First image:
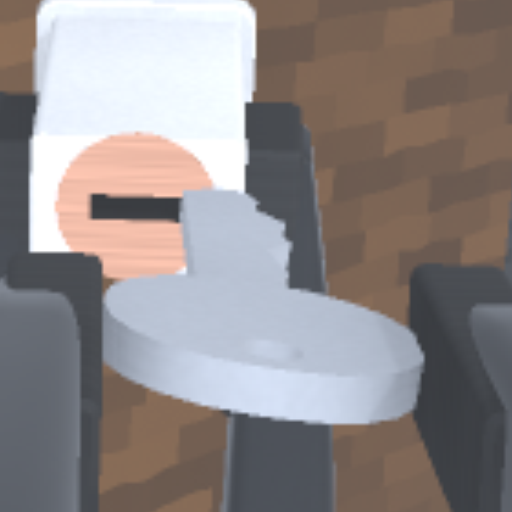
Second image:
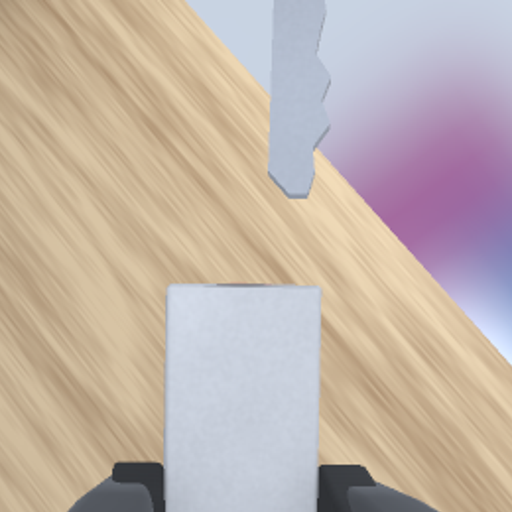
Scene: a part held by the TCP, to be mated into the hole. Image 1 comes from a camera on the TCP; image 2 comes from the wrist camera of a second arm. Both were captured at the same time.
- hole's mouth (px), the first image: (136, 208)
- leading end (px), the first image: (228, 201)
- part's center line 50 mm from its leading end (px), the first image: (269, 390)
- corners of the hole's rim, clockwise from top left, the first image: (89, 193), (184, 197), (182, 222), (88, 218)
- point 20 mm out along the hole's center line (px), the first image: (129, 310)
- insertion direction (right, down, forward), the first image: [0.05, -0.41, 0.91]
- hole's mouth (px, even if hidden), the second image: (241, 289)
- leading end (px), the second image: (298, 196)
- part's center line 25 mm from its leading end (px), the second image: (303, 7)
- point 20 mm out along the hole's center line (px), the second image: (244, 121)
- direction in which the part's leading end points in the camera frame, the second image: [-0.04, 0.99, -0.14]
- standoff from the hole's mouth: 12.2 mm
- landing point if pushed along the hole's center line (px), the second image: (296, 294)
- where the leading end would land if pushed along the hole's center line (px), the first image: (226, 145)
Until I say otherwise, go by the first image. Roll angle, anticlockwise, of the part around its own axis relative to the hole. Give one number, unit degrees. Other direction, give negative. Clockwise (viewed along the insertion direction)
-6.9
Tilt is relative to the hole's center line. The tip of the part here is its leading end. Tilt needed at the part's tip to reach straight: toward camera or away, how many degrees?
Toward, 10.1°
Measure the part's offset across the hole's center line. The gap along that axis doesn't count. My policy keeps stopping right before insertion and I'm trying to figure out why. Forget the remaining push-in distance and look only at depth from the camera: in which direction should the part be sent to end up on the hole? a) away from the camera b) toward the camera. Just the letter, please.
a
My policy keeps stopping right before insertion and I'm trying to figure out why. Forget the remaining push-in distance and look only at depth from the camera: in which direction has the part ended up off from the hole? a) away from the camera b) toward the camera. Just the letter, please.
b
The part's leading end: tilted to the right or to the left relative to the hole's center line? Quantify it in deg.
left, 1.9°
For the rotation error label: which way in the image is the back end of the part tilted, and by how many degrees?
Right, 1.9°
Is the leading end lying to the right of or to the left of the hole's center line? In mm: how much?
right, 7.4 mm
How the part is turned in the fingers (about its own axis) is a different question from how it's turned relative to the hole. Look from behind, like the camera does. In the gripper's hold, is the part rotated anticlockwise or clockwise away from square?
It's rotated clockwise by 6.9 degrees.
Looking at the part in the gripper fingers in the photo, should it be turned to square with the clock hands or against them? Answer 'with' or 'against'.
against
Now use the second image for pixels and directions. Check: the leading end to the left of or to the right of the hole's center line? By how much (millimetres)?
right, 6.7 mm
